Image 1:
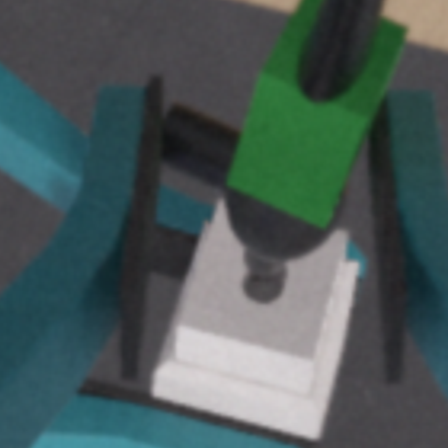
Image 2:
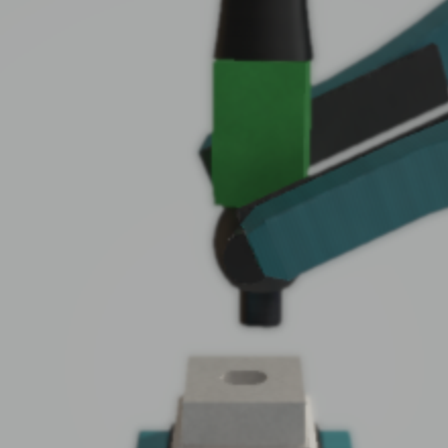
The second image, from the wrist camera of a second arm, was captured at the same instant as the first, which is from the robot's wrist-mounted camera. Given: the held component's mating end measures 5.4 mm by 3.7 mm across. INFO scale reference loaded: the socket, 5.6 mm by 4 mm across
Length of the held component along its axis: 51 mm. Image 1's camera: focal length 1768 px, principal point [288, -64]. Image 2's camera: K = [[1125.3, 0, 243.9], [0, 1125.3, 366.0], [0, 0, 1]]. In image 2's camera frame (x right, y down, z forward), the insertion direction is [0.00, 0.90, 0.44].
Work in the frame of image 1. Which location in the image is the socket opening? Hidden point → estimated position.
[265, 278]

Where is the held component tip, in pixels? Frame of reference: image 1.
[265, 252]

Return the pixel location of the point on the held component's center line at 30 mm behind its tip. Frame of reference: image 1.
[336, 52]

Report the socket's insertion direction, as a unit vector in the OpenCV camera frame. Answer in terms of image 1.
[-0.08, 0.68, 0.73]

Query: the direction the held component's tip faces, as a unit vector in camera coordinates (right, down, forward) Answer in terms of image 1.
[-0.19, 0.65, 0.74]

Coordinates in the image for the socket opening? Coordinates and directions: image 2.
[244, 377]

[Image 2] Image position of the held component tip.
[260, 323]

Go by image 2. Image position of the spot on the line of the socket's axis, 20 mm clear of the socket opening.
[244, 220]

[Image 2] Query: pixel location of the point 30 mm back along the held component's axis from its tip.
[263, 63]

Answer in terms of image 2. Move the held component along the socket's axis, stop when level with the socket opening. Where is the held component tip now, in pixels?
[260, 377]

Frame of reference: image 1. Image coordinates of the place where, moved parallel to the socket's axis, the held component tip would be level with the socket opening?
[259, 294]

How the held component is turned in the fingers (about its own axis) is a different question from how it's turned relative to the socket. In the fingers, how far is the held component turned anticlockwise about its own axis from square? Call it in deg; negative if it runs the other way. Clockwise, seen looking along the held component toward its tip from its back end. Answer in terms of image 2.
-21.5

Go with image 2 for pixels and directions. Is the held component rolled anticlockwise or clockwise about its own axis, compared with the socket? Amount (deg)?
clockwise, 7.5°

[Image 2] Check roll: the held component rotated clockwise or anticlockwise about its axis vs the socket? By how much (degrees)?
clockwise, 7.5°

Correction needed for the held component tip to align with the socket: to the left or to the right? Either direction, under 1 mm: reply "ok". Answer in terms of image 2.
left

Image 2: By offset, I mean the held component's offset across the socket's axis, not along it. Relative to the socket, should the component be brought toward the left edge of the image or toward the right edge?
It should be brought toward the left edge.

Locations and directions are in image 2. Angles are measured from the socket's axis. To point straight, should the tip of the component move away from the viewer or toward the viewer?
away

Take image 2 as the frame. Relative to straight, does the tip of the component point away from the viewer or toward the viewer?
toward
